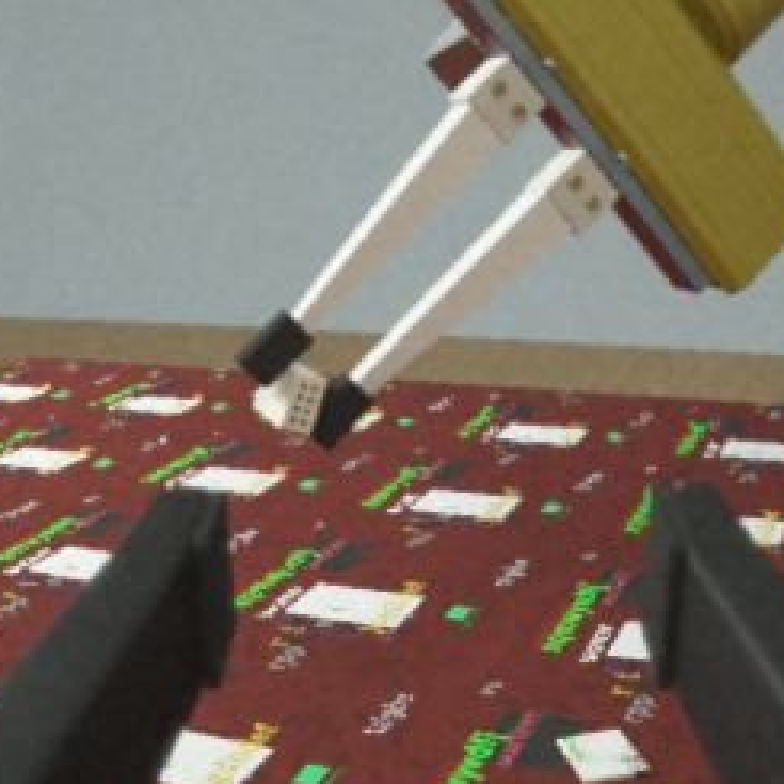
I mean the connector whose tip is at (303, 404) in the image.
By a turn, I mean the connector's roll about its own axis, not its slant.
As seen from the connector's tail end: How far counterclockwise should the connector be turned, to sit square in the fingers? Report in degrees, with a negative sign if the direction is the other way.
+28

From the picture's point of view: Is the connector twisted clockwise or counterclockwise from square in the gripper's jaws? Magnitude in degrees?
counterclockwise, 28°

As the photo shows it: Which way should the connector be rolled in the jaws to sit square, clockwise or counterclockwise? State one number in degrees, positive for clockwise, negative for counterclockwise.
+28

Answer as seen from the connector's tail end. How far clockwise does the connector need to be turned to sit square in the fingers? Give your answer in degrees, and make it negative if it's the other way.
-28
